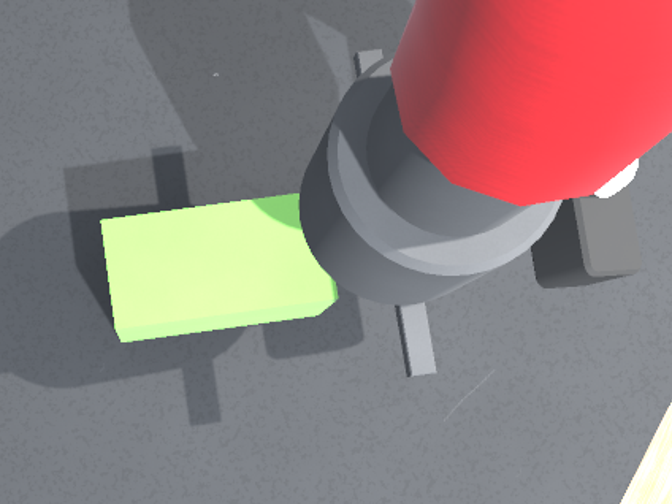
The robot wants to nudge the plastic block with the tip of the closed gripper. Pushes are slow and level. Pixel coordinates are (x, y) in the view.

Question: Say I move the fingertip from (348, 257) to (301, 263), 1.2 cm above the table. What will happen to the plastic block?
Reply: It slides along with almost no turn.
